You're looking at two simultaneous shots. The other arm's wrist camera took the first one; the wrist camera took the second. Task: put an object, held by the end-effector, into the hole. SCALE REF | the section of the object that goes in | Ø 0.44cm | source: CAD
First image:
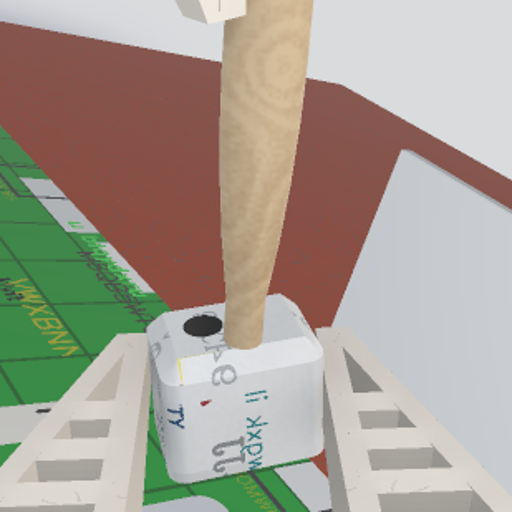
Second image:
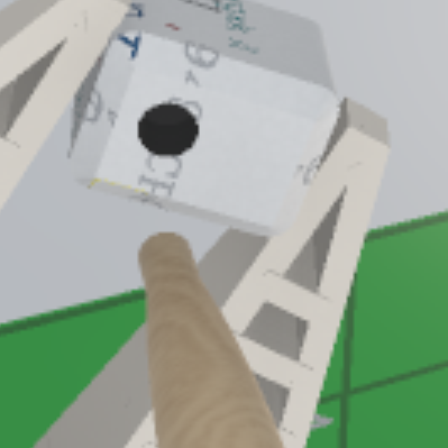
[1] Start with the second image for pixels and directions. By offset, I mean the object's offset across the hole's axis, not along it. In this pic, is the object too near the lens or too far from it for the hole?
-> Too far
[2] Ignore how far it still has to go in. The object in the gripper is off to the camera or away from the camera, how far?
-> Away from the camera, 9.7 mm.
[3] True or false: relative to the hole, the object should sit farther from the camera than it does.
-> False
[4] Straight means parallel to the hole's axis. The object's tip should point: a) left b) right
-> b
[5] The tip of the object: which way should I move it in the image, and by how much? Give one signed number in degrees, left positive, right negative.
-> -8°
